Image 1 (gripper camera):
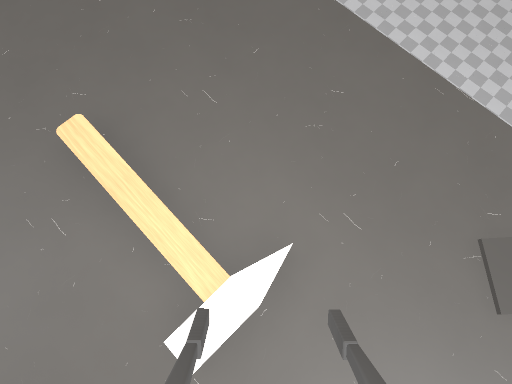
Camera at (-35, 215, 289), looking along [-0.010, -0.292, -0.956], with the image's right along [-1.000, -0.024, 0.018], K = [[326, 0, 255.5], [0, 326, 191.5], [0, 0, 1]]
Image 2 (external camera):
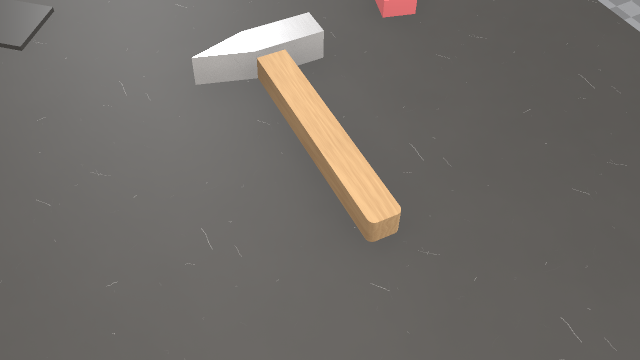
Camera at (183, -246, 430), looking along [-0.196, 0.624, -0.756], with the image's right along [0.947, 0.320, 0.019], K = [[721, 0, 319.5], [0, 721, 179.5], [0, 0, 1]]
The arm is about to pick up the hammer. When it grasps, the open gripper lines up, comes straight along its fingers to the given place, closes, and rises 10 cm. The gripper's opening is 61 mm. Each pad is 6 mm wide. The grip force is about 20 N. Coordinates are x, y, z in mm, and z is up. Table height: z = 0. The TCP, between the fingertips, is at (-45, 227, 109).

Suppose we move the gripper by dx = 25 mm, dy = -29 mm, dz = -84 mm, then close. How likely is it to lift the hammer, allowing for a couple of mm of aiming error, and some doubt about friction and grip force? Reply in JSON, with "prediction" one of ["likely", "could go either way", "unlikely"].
{"prediction": "unlikely"}

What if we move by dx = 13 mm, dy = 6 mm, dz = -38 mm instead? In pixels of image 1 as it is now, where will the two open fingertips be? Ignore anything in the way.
(195, 321) and (293, 322)

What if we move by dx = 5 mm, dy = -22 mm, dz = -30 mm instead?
(208, 274) and (306, 275)

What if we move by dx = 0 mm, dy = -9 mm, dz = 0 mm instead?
(210, 297) and (327, 298)

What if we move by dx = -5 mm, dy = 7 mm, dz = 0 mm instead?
(218, 331) and (337, 332)

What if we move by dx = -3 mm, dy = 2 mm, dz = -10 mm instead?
(216, 318) and (329, 319)

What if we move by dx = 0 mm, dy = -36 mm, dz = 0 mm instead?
(213, 245) and (325, 246)

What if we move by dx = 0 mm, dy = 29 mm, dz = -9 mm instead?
(208, 373) and (325, 374)

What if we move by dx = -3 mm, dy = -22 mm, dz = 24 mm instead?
(213, 269) and (344, 271)
